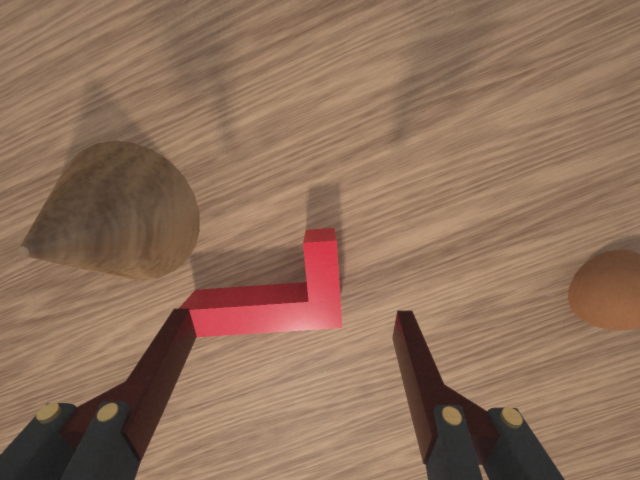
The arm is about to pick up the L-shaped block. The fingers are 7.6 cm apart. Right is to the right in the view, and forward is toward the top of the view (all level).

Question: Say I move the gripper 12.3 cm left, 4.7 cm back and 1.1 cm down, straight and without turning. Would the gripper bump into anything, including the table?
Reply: No.
